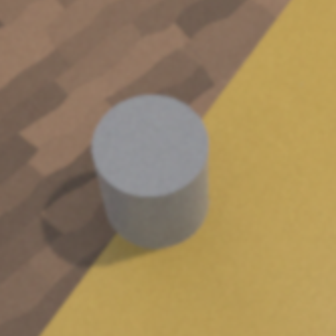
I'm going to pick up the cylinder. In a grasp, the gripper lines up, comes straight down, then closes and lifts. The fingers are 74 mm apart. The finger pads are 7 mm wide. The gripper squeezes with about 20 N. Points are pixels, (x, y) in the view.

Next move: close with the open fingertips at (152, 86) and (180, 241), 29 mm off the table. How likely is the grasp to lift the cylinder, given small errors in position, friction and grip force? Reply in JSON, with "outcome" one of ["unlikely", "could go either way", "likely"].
{"outcome": "likely"}
